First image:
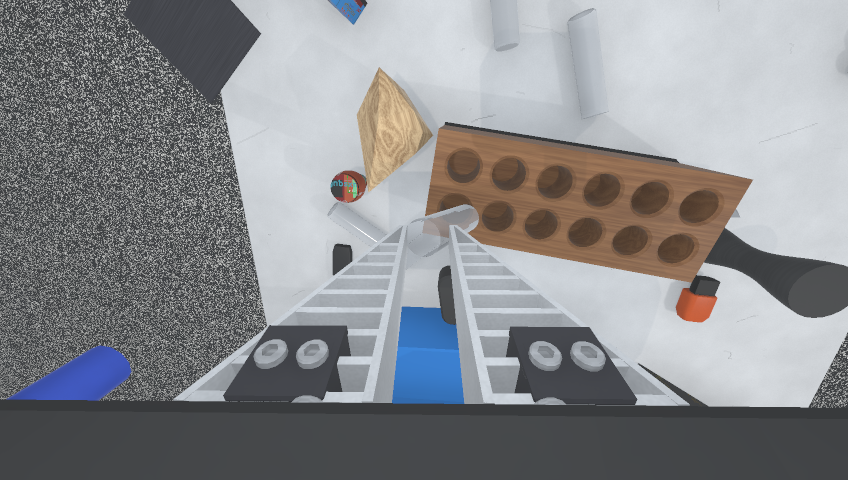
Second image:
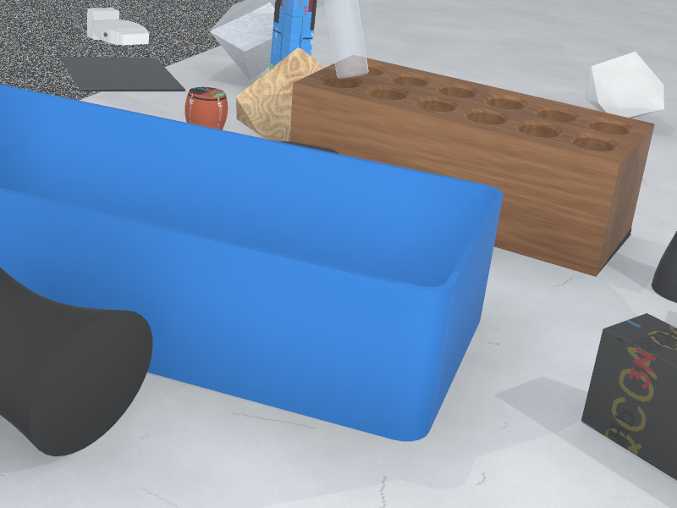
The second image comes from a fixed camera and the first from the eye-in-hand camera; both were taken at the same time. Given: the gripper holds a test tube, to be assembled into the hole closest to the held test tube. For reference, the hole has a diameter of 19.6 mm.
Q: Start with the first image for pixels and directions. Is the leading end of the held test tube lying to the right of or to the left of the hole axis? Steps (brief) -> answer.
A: Tip at (466,217), hole at (454,210)
Gap along the axis ≈ 4.8 mm
Pushed straight in, it lands at (465,215)
Its miss has a component of 11.1 px to the right
Scale that way ≈ 1.6 px/mm
Offset = 11.1 / 1.6 = 6.9 mm
Final answer: Right
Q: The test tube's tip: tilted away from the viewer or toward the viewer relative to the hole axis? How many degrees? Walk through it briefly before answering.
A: Tip at (466,217)
50 mm back along its center line: (434,232)
If it were straight, that would be at (467,253)
The difference has a component of 17.7 px toward the viewer
At about 1.98 px/mm, that's 17.7 / 1.98 = 8.9 mm
Its rear end leans asin(8.9 / 50) = 10° that way, so its tip points away from the viewer
Final answer: Away, 10°
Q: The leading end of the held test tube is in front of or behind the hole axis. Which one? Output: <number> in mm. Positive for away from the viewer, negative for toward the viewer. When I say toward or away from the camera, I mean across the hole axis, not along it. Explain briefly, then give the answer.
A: The first image: tip at (466,217), hole at (454,210)
The second image: tip at (353,76), hole at (341,81)
Let g be the gap along the axis, d the offset away from the first image's camera, and s the offset to the right in the first image
s ≈ 7.0 mm
In the first image it looks 4.1 mm out along the axis: 0.31 g + 0.95 d - 0.06 s = 4.1
In the second image it looks 3.0 mm out along the axis: 0.95 g - 0.29 d - 0.09 s = 3.0
Solving: g = 4.8 mm, d = 3.2 mm
Final answer: 3.2
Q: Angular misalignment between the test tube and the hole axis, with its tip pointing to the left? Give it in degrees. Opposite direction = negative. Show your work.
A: Tip at (466,217)
50 mm back along its center line: (434,232)
If it were straight, that would be at (467,253)
The difference has a component of 33.1 px to the left
At about 2.18 px/mm, that's 33.1 / 2.18 = 15.2 mm
Its rear end leans asin(15.2 / 50) = 18° that way, so its tip points to the right
Final answer: -18
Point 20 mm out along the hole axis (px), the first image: (454,221)
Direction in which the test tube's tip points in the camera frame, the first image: [0.42, -0.18, 0.89]
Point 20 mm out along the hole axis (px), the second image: (344,43)
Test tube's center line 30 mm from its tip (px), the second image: (343,17)
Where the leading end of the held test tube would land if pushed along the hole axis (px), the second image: (352,85)
